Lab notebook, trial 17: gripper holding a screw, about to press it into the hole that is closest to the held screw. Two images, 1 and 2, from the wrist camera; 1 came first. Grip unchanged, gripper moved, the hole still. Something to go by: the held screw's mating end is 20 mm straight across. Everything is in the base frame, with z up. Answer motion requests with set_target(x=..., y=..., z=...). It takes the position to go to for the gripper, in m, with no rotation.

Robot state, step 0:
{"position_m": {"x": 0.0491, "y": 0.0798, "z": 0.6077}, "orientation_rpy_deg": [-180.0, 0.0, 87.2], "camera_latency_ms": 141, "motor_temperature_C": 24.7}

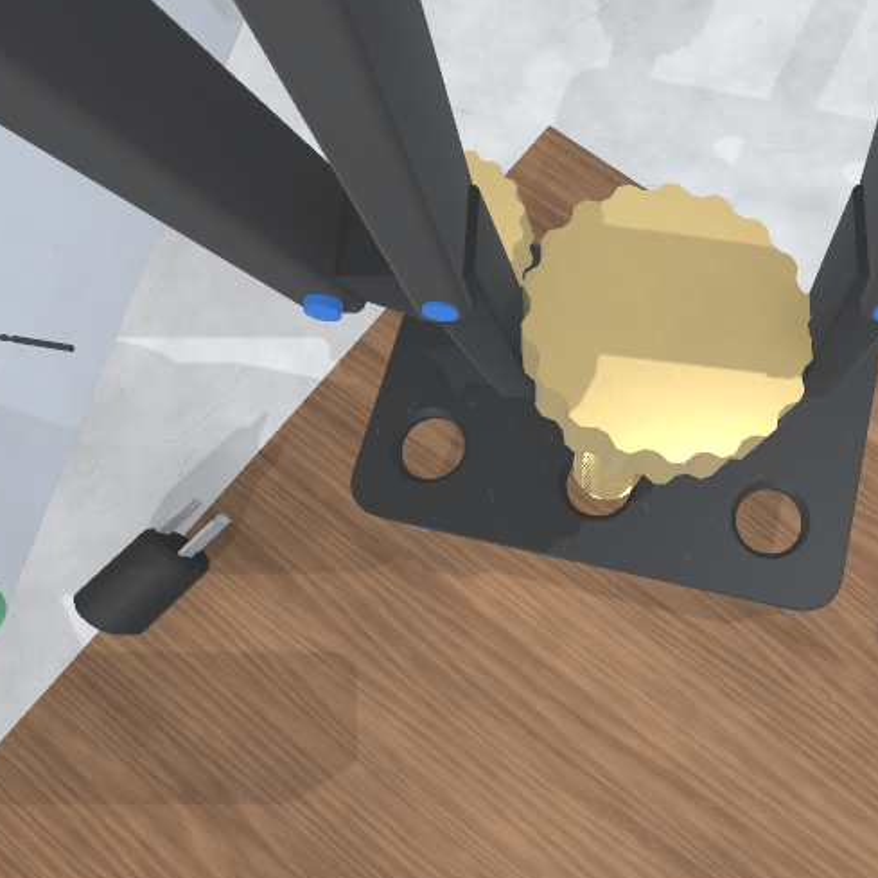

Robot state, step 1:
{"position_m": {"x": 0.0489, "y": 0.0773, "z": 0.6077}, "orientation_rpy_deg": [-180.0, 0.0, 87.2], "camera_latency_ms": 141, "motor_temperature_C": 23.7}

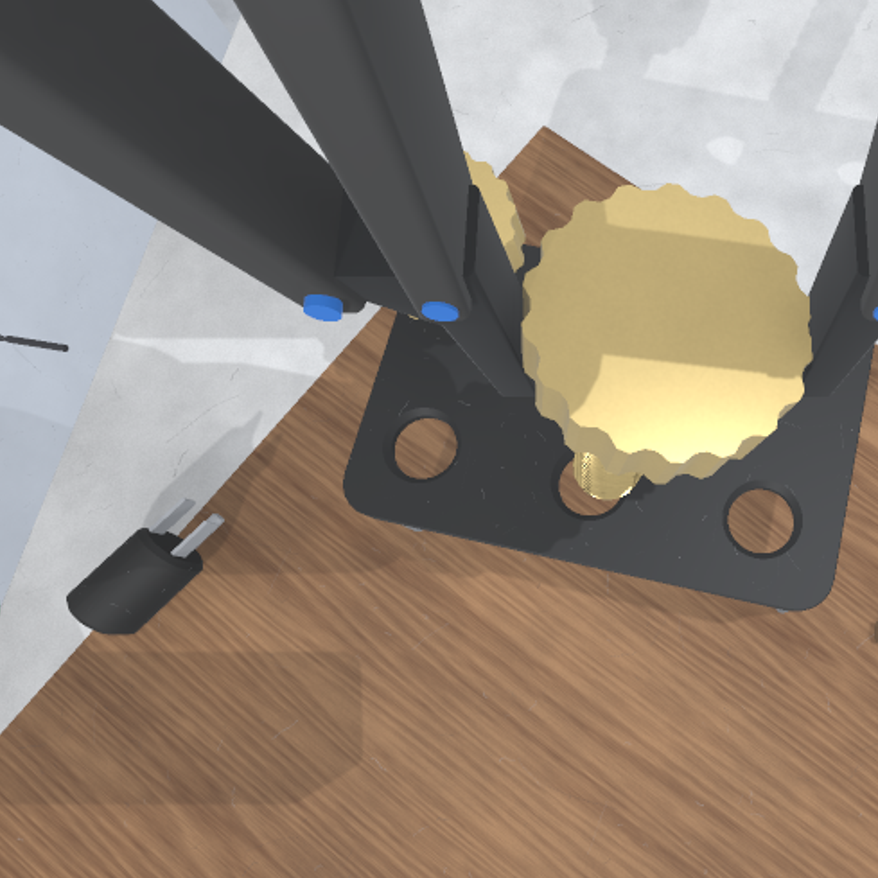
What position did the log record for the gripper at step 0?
{"x": 0.0491, "y": 0.0798, "z": 0.6077}
